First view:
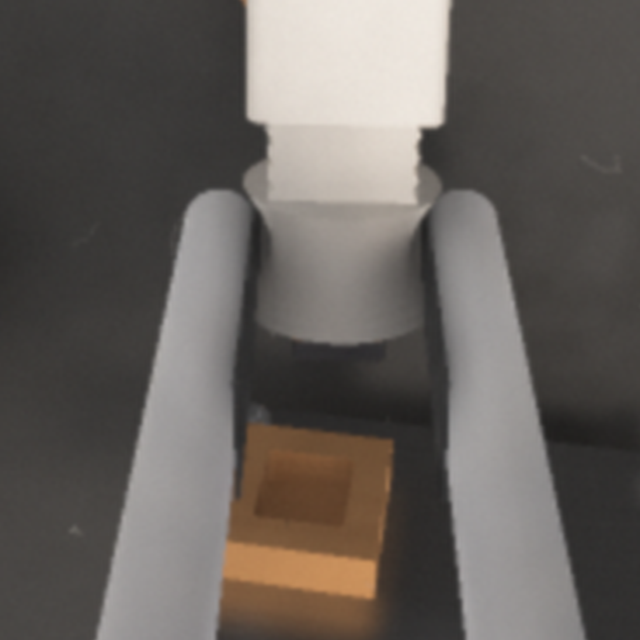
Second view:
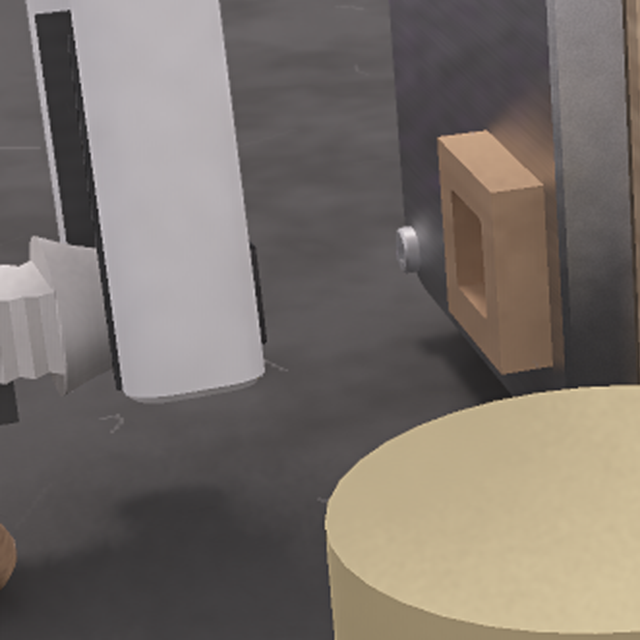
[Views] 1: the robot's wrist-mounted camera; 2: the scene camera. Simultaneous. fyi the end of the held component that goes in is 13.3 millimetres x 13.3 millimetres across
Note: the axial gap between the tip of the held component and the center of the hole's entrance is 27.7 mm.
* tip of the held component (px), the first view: (338,333)
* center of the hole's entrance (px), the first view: (305,487)
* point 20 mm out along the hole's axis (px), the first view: (307,379)
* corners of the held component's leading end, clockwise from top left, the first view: (297,306), (379,307), (381,362), (294,360)
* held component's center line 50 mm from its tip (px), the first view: (346,26)
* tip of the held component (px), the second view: (251,285)
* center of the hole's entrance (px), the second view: (468,253)
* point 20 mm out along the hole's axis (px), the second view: (317,276)
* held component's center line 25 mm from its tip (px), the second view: (53,315)
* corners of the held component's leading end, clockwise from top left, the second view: (236,228), (255,246), (267,343), (247,322)
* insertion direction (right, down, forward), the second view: [0.92, -0.16, 0.36]
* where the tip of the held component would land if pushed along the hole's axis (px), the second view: (460,253)
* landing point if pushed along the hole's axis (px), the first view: (334,484)
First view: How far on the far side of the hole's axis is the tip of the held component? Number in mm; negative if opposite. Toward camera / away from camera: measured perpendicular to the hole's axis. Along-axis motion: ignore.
0.8
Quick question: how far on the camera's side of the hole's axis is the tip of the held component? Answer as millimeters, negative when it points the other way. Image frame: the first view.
-0.8
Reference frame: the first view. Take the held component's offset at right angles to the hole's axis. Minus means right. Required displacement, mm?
4.4 mm
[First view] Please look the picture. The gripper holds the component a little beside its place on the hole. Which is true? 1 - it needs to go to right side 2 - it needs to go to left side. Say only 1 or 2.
2
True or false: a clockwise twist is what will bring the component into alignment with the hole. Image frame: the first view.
True
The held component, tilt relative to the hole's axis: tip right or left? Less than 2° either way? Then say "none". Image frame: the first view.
none
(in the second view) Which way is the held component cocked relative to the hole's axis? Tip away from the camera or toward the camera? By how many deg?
0.0°
